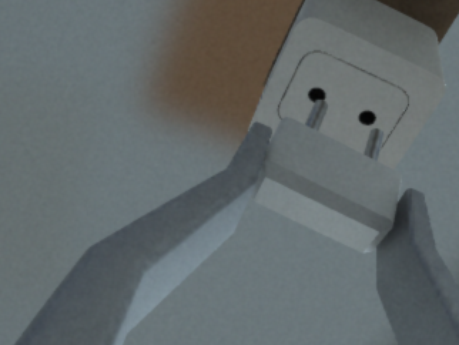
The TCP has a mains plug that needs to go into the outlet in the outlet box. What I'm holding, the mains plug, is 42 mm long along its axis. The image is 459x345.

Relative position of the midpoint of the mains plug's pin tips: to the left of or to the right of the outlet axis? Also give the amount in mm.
Right, 2.8 mm
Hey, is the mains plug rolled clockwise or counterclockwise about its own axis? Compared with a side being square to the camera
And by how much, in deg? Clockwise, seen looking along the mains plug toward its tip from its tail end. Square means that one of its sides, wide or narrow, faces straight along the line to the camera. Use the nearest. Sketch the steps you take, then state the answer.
Across its tip, its midline runs from (315, 101) to (383, 136)
Square to the camera, that would run from (313, 106) to (385, 131)
So it's rolled about 10° clockwise
Answer: Clockwise, 10 deg
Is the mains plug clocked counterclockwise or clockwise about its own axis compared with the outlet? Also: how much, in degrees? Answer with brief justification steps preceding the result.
Across its tip, its midline runs from (315, 101) to (383, 136)
Matched to the outlet, that would run from (315, 101) to (383, 136)
So it's rolled about 0°
Answer: 0 deg
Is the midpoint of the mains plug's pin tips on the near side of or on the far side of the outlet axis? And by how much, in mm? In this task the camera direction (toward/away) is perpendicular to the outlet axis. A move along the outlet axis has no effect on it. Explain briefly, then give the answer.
Tip at (349, 119), outlet at (342, 106)
Gap along the axis ≈ 19.7 mm
Pushed straight in, it lands at (353, 87)
Its miss has a component of 20.4 px to the near side
Scale that way ≈ 2.57 px/mm
Offset = 20.4 / 2.57 = 7.9 mm
Answer: Near side, 7.9 mm
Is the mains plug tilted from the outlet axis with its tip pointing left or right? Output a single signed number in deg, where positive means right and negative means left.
+7
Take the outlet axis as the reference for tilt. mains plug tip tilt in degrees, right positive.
7
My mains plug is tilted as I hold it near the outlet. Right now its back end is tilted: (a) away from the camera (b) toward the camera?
a
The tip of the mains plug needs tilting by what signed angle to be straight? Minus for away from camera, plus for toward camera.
-5°
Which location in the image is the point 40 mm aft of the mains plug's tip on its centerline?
(317, 211)
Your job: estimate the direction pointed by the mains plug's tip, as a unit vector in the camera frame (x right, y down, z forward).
[0.17, -0.64, 0.75]
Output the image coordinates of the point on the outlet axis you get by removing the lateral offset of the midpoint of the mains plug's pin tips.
(337, 139)
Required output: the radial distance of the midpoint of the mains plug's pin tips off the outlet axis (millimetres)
8.4 mm
